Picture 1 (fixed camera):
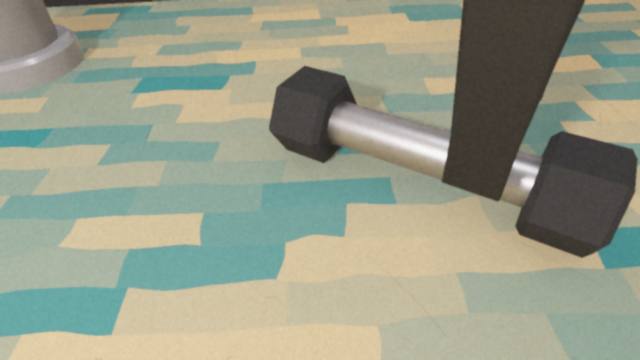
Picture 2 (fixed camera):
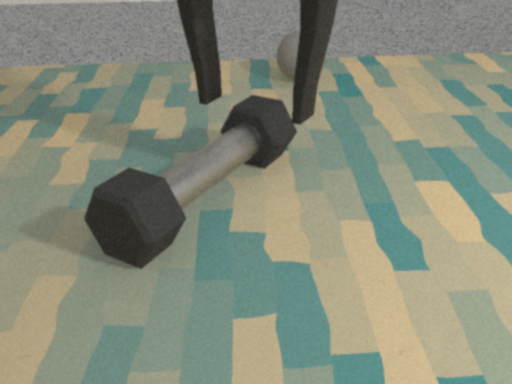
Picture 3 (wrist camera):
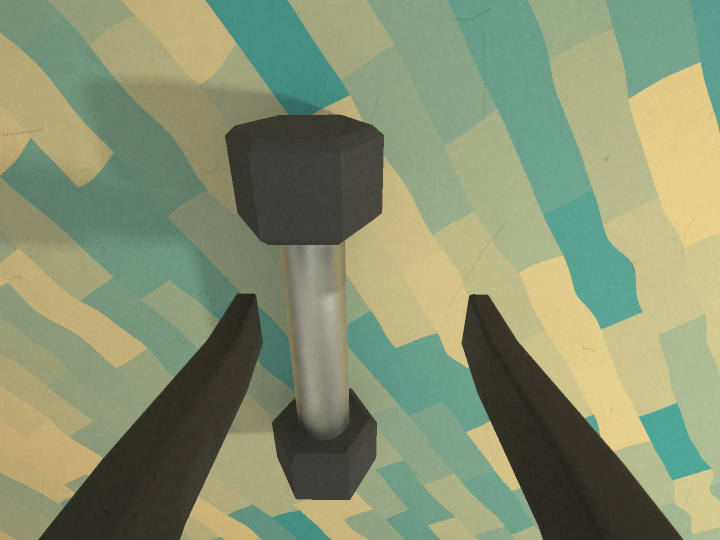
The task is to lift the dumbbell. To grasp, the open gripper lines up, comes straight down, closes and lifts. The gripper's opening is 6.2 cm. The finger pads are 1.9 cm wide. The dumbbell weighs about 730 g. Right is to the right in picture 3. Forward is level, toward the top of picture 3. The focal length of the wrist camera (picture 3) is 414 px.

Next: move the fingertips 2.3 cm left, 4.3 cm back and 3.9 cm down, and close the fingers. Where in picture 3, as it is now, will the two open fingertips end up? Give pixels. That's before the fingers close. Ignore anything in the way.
[237, 344] and [379, 344]

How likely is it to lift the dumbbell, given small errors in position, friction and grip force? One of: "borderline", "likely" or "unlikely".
likely

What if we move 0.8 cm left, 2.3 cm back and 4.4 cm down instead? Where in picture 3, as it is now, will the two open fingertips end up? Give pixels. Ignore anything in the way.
[270, 299] and [417, 299]

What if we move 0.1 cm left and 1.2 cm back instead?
[260, 351] and [456, 352]
